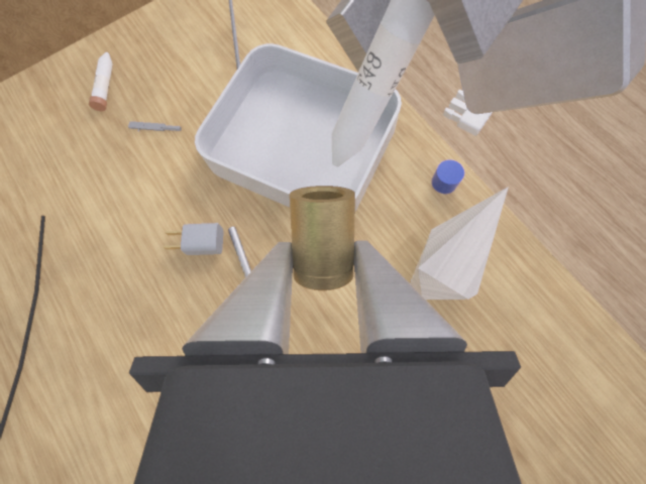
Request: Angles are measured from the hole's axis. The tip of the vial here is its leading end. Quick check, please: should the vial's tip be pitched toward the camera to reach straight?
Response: Yes
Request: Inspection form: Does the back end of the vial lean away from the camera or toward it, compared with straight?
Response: The back end leans 26° toward the camera.
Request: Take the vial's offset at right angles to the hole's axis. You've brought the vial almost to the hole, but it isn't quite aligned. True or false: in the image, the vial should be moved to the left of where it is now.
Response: True
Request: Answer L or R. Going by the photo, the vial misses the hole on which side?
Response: R
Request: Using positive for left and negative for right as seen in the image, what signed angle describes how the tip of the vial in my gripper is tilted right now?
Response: 22°
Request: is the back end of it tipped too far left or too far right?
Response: right
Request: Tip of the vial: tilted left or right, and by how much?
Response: Left by 22°
